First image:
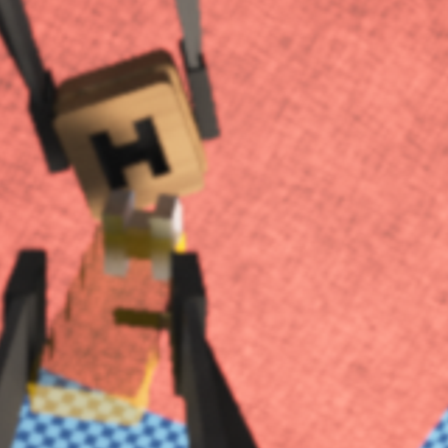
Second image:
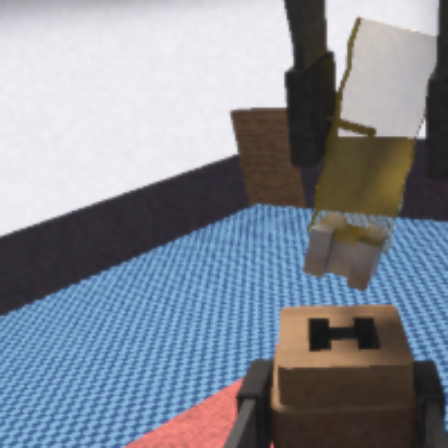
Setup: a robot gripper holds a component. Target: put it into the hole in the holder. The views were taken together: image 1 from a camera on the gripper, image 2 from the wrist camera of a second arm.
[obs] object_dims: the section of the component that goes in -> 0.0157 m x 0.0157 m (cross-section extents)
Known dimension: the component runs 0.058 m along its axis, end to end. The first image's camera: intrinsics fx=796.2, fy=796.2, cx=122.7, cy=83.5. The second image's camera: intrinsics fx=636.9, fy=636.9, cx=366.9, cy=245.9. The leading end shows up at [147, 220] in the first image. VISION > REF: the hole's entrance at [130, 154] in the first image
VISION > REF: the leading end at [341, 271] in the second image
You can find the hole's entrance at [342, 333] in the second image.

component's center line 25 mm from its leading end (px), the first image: [124, 284]
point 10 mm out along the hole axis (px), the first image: [130, 172]
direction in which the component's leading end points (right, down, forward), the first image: [0.21, -0.37, 0.90]
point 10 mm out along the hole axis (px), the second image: [343, 293]
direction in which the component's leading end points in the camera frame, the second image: [-0.23, 0.91, 0.34]
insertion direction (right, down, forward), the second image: [-0.03, 0.94, 0.35]
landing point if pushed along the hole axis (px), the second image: [340, 308]
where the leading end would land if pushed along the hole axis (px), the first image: [146, 199]
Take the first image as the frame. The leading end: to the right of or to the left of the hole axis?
right
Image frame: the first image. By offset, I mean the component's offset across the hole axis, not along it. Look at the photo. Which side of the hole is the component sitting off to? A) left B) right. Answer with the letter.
B
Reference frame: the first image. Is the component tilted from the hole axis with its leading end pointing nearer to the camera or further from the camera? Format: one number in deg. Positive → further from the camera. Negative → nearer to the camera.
-3
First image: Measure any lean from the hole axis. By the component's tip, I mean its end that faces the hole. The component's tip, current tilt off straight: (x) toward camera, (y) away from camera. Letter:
x
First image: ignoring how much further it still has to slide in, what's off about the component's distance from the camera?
it's too far
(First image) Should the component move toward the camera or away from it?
toward
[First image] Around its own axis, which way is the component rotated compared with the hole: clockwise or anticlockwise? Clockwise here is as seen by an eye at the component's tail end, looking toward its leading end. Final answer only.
clockwise
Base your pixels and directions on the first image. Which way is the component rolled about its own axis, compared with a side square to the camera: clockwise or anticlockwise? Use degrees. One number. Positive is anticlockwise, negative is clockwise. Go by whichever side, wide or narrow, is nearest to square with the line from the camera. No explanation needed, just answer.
18
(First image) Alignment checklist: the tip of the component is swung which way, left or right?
right
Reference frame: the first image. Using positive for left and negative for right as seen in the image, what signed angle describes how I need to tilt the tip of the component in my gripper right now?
12°
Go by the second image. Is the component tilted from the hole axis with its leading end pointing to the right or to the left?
left
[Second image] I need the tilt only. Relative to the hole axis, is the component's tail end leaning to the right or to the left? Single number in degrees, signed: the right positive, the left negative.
12
